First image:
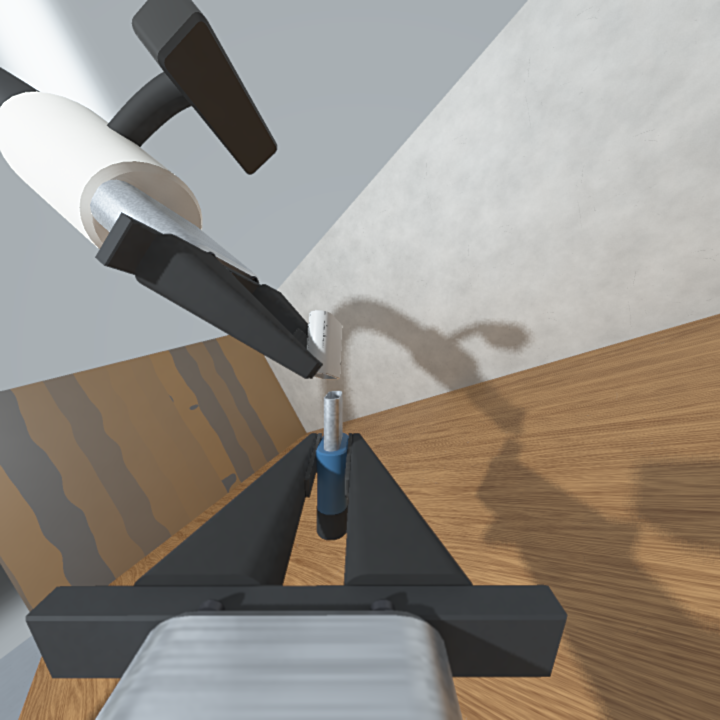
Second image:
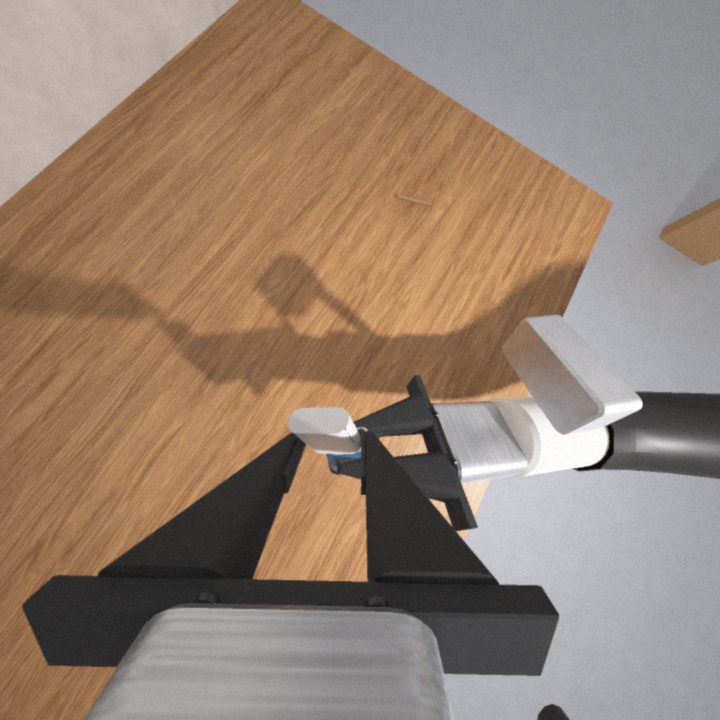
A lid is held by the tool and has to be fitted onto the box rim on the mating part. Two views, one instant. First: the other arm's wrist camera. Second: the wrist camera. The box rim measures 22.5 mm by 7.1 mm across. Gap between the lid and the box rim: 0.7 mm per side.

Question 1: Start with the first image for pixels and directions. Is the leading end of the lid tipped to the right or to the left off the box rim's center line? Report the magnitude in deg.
3.3 degrees left

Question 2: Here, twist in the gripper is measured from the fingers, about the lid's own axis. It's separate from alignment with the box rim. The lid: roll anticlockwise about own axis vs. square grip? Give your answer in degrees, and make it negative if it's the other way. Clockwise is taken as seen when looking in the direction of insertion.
-3.0

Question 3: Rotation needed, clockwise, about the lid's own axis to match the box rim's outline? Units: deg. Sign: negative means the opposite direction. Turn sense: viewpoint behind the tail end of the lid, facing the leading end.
-13.6

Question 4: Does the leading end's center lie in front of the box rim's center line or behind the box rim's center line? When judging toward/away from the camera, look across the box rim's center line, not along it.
Behind

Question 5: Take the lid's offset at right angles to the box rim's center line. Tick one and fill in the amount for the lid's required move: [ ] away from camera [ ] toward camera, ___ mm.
Toward camera, 8 mm

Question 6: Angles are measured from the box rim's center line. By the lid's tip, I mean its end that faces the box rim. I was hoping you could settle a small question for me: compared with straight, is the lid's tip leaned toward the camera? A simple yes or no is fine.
Yes

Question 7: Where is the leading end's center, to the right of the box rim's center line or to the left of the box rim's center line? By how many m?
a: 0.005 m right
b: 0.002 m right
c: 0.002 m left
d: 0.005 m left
d

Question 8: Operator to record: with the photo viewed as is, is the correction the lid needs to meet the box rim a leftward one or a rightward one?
Rightward
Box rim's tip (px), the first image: [333, 394]
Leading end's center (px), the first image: [323, 376]
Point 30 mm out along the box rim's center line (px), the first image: [333, 331]
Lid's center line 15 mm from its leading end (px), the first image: [325, 347]
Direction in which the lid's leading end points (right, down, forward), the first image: [-0.03, 0.98, -0.19]
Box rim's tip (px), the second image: [348, 435]
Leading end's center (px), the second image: [336, 442]
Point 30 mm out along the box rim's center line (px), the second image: [349, 412]
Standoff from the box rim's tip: 0.008 m
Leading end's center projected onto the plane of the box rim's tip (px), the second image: [336, 447]
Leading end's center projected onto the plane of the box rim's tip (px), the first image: [323, 392]
